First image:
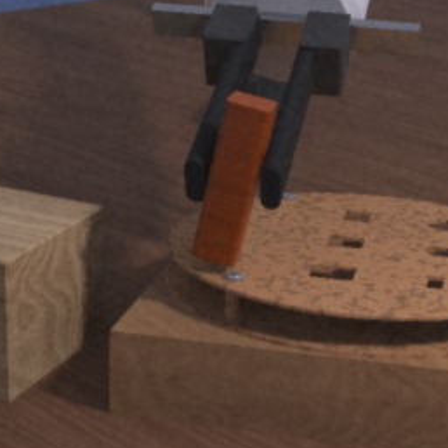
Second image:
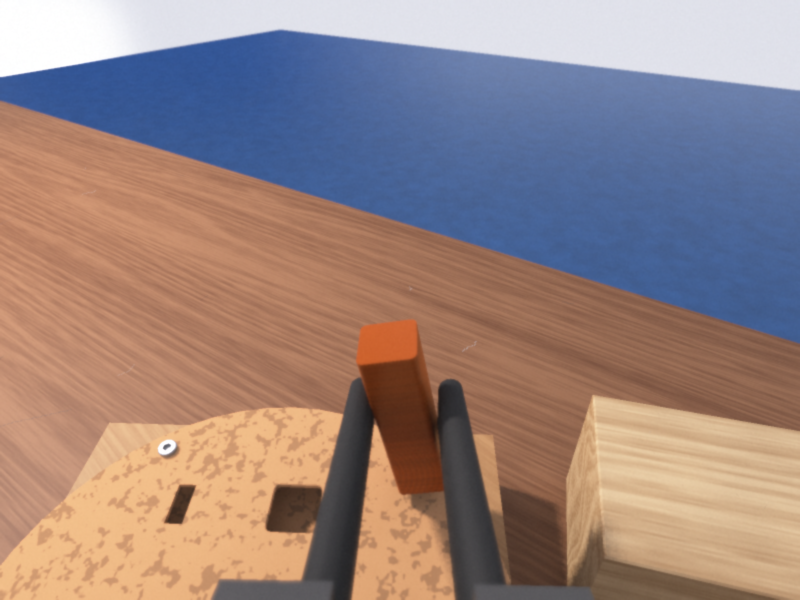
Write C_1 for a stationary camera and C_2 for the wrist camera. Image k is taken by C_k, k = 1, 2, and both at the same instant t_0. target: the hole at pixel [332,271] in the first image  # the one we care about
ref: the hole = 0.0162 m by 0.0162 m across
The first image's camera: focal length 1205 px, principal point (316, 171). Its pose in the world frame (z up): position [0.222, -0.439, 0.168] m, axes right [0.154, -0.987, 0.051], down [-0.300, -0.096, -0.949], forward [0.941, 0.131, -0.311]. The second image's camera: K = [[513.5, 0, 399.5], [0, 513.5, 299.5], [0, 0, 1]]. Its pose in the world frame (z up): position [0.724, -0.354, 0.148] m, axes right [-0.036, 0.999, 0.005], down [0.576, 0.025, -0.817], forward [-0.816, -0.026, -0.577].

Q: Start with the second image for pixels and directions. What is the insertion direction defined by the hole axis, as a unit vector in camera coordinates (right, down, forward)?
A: [0.00, 0.77, 0.63]

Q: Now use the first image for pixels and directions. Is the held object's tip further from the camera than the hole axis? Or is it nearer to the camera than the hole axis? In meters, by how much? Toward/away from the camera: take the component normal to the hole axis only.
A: nearer, 0.004 m

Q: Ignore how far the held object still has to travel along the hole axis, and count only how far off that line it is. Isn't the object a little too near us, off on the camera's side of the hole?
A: Yes

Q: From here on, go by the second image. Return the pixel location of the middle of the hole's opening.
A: (294, 507)

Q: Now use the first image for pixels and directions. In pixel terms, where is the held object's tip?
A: (215, 254)

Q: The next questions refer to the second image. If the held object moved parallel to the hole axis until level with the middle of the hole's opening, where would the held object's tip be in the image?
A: (422, 480)

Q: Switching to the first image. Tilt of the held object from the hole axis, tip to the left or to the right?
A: left

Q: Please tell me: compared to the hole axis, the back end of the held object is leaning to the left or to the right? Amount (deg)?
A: right, 10 degrees

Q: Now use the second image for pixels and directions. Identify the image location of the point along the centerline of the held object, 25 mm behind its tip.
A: (409, 423)

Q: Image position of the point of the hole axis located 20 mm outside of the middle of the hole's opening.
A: (286, 473)

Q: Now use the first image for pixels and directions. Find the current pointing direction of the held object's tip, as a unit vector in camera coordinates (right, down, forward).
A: [-0.24, 0.92, 0.30]

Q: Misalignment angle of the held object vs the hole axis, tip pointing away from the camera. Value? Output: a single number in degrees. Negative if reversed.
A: 4

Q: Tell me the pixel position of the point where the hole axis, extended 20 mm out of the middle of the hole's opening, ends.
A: (336, 219)

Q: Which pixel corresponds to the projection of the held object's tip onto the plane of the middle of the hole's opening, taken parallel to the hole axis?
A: (215, 268)

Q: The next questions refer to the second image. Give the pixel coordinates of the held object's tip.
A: (422, 471)

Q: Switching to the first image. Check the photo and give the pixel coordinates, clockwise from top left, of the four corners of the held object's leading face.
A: (200, 240), (241, 252), (232, 268), (189, 255)

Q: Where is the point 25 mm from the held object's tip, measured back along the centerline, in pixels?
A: (231, 190)

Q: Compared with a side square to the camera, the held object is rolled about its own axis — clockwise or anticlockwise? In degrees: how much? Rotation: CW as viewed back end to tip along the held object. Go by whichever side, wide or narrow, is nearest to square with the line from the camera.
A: clockwise, 8 degrees
